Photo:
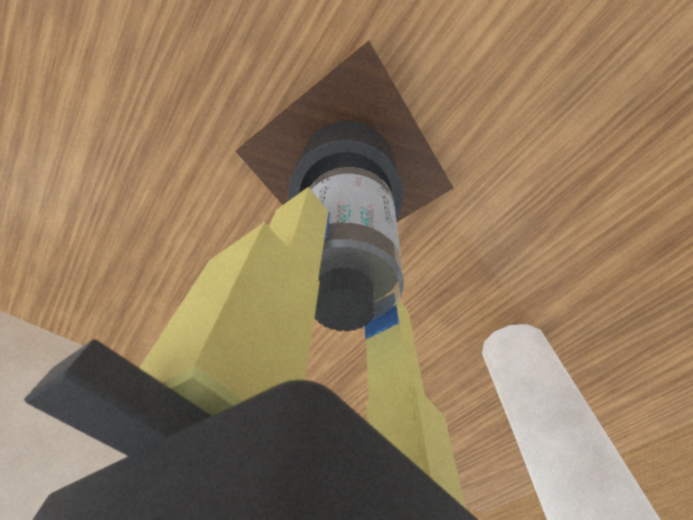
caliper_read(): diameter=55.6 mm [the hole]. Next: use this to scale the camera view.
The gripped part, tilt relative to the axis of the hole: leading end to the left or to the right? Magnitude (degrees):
1° right
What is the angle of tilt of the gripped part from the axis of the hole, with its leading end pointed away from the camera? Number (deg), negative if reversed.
-7
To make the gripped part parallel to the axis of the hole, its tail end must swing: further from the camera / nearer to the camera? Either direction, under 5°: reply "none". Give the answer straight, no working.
nearer
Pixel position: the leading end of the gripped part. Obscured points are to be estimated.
(349, 206)
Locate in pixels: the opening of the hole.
(345, 199)
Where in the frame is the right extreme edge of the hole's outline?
(391, 201)
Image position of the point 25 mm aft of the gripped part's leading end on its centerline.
(347, 232)
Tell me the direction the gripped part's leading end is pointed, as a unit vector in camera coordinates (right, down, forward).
[0.04, -0.65, 0.76]
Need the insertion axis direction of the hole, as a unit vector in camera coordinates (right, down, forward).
[0.02, -0.54, 0.84]
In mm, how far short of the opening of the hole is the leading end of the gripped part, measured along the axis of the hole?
14 mm
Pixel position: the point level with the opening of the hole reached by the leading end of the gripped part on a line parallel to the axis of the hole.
(349, 196)
